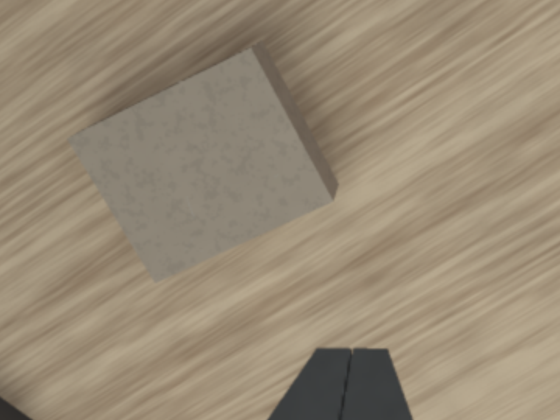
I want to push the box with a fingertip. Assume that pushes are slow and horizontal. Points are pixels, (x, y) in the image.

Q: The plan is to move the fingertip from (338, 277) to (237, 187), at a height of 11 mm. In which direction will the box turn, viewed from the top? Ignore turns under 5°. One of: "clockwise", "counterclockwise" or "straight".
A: straight
